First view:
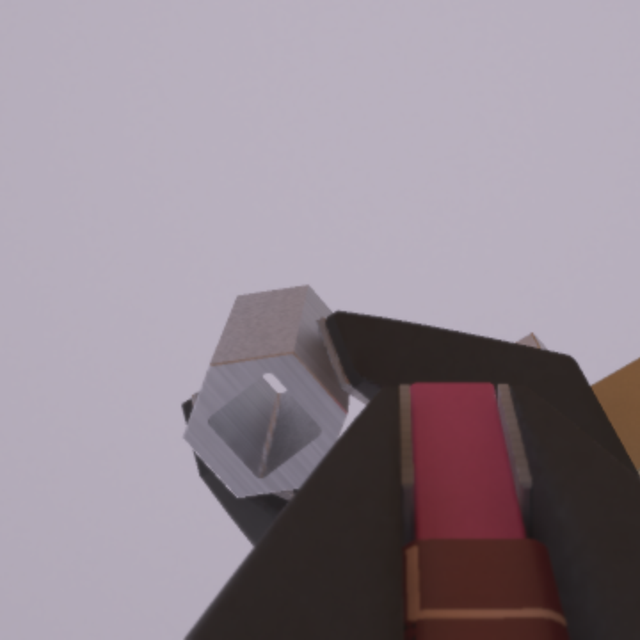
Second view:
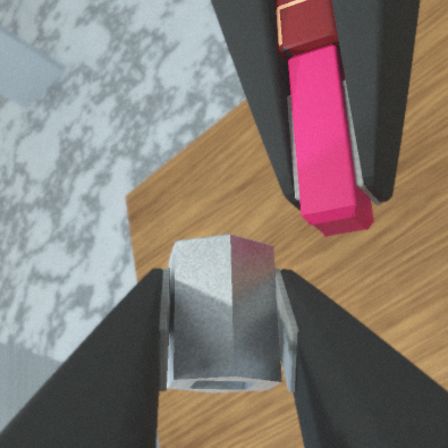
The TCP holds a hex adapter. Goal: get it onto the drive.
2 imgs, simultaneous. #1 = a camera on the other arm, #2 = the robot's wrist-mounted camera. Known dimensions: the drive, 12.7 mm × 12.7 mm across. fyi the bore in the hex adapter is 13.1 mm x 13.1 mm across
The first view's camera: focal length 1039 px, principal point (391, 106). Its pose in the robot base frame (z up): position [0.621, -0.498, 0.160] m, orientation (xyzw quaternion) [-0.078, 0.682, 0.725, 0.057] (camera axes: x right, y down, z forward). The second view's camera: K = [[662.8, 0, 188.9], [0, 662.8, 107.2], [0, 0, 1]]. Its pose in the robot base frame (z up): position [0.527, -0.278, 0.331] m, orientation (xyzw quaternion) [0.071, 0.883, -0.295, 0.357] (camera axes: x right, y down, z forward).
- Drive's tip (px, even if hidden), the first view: (450, 416)
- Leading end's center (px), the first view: (264, 426)
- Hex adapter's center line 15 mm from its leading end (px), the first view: (275, 383)
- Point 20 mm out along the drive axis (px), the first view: (444, 361)
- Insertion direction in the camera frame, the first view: [0.00, 0.18, -0.98]
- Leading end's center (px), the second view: (220, 251)
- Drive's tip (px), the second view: (339, 227)
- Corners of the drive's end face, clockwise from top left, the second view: (307, 224), (354, 215), (370, 229), (325, 237)
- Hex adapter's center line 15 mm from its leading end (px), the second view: (221, 316)
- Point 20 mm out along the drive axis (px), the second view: (349, 320)
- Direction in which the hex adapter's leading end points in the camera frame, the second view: [0.00, -0.87, 0.50]
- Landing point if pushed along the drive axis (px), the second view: (219, 245)
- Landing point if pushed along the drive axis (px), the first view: (263, 431)
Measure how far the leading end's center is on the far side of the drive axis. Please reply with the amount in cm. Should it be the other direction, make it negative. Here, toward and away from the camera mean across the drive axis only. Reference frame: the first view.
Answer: 0.43
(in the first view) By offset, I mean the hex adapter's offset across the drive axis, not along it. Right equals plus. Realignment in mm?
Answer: 28.4 mm
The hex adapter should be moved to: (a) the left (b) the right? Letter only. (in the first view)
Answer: b
